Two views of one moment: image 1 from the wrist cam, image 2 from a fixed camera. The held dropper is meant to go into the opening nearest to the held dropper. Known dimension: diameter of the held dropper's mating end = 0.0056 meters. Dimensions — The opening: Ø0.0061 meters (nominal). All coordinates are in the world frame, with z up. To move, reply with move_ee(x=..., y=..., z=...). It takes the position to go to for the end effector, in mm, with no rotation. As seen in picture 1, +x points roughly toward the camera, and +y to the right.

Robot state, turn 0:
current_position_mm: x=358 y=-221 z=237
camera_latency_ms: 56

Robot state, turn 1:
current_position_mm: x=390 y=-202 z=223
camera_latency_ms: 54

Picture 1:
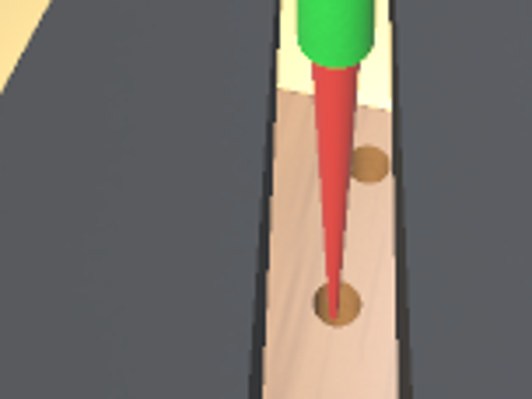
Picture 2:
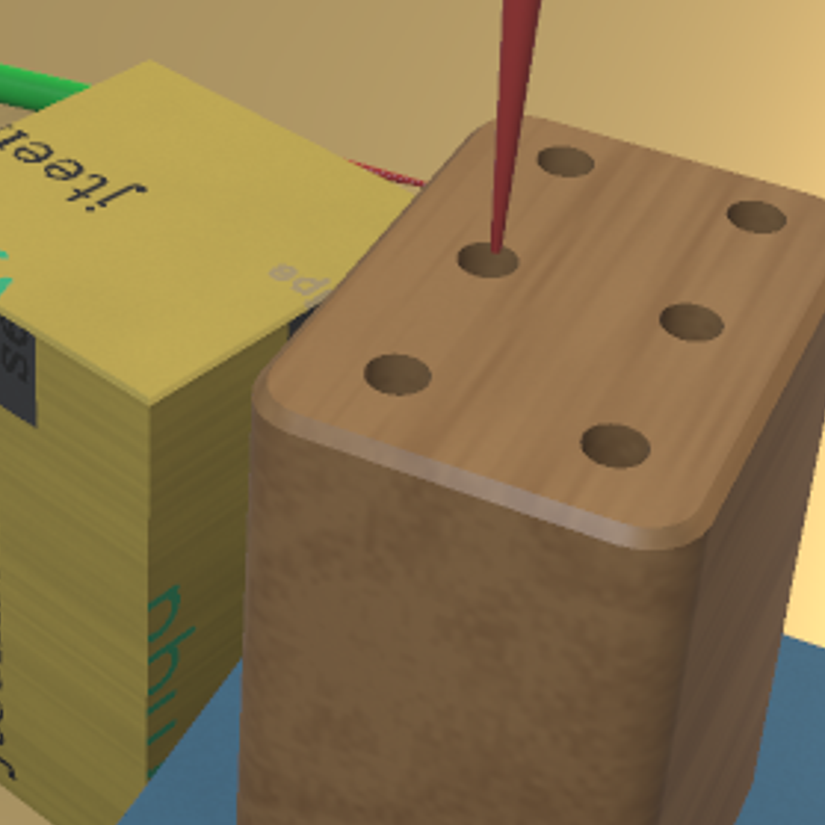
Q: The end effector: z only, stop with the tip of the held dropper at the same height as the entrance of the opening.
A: move_ee(x=390, y=-202, z=223)

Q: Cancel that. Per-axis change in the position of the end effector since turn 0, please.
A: x=32 y=19 z=-14

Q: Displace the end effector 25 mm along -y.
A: move_ee(x=390, y=-227, z=223)
